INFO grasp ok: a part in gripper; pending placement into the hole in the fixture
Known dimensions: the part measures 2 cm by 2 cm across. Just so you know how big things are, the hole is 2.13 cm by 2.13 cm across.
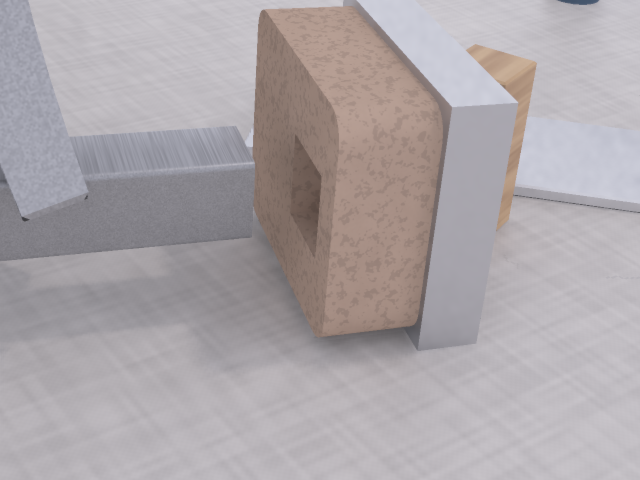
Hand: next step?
Shift the part 5 mm toward the bottom of the picture and 8 mm to the near side. Then slide it straight in.
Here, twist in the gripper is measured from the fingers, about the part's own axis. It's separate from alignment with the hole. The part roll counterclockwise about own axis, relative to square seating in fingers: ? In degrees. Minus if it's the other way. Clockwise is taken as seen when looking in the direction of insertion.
-30
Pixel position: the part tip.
(243, 181)
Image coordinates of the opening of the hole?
(305, 195)
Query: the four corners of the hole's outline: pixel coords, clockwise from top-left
(295, 133), (321, 176), (315, 259), (290, 212)
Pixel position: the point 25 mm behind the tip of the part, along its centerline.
(135, 189)
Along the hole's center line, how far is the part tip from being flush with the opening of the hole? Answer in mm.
12 mm
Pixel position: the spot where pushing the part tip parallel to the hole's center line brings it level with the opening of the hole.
(294, 177)
